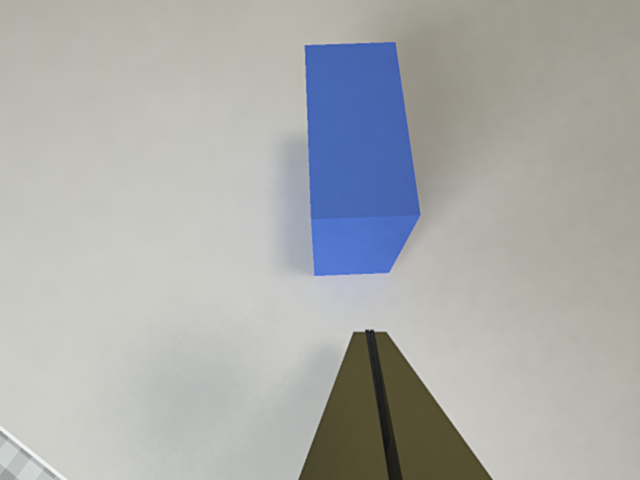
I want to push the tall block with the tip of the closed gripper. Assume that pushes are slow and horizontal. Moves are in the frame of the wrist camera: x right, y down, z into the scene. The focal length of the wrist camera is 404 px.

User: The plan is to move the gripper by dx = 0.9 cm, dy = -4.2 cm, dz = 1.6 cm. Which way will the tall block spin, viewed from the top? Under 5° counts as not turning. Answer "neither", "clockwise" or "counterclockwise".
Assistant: counterclockwise

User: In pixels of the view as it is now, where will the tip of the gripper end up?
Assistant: [387, 215]

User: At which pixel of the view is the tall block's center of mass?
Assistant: [351, 170]
